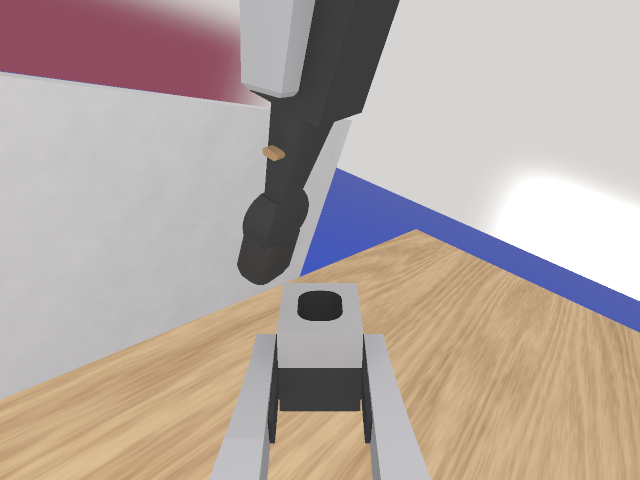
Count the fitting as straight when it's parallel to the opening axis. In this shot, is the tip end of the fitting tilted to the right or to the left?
It's tilted to the left.

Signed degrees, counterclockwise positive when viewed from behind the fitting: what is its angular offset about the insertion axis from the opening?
-32.4

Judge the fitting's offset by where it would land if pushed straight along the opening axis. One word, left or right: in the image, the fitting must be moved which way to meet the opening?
right

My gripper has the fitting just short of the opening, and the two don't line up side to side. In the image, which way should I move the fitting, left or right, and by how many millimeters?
Right, 14.0 mm

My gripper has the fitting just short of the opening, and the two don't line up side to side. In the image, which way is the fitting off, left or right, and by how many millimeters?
Left, 14.0 mm

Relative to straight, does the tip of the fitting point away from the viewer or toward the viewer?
away

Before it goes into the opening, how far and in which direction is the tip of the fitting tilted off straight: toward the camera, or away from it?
14.0° away from the camera

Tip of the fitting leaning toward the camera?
No
